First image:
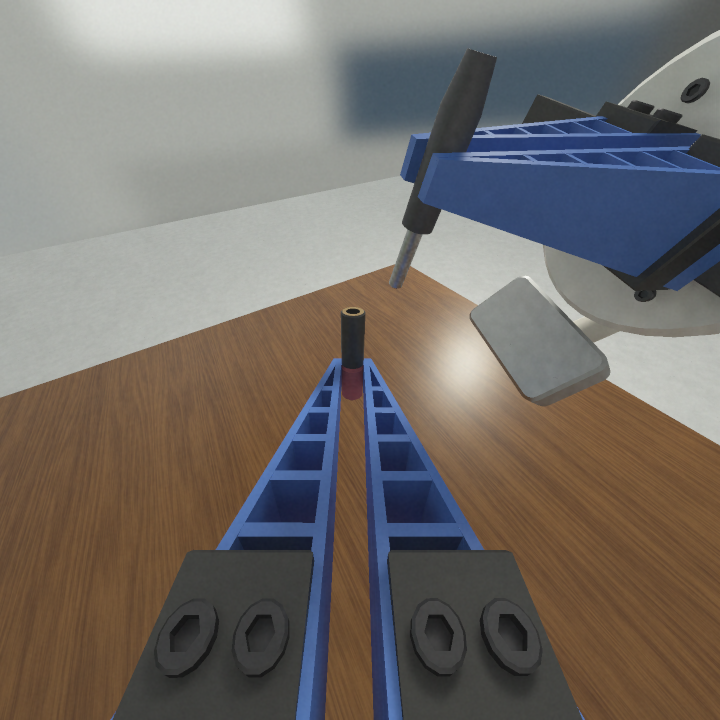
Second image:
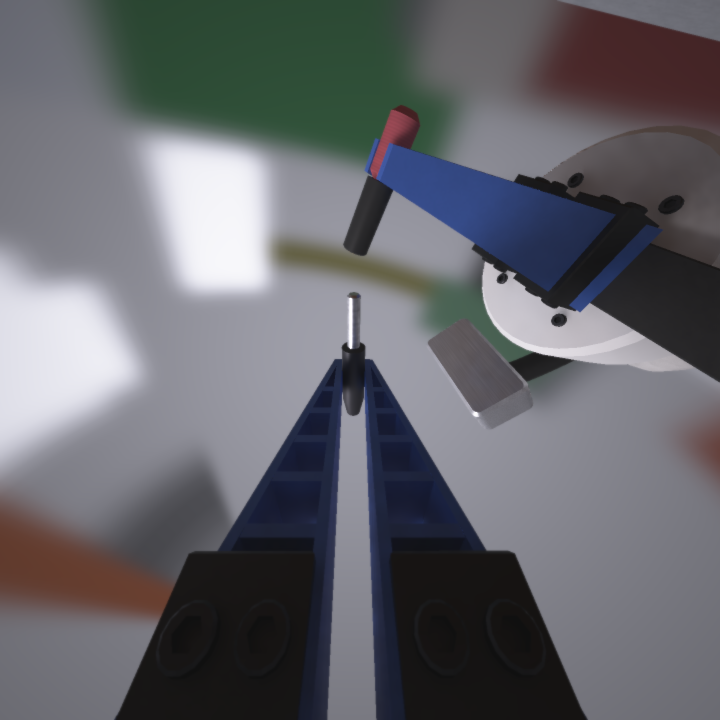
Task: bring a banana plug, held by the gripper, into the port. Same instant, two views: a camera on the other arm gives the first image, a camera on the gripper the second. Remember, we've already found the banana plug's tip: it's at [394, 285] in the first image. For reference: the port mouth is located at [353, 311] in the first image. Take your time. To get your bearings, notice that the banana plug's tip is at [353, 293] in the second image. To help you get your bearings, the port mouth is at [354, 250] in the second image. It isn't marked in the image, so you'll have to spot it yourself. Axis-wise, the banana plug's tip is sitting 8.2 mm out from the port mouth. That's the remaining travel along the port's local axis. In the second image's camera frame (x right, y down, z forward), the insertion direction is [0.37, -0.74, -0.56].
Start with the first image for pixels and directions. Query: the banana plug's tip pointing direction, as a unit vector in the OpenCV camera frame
[-0.19, 0.61, 0.77]
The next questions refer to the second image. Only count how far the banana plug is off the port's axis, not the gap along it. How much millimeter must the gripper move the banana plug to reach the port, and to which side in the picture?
5 mm to the left
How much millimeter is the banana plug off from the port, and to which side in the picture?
5 mm to the right
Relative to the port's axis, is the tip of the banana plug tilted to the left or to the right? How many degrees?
21.7 degrees left
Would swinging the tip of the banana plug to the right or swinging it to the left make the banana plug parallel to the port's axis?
Right
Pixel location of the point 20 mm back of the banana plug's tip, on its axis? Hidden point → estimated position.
[353, 352]
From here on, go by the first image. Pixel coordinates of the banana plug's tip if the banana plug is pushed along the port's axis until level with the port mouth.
[392, 311]
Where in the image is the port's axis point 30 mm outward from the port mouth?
[354, 199]
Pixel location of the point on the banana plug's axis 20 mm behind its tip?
[420, 217]
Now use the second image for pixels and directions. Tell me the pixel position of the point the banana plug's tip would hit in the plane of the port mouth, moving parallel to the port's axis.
[365, 267]
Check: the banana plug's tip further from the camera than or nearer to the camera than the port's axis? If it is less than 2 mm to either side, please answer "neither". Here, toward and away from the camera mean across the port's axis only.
Nearer
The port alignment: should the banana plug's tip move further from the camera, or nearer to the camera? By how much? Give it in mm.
11 mm further
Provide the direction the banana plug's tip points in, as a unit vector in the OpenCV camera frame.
[0.01, -0.84, -0.54]
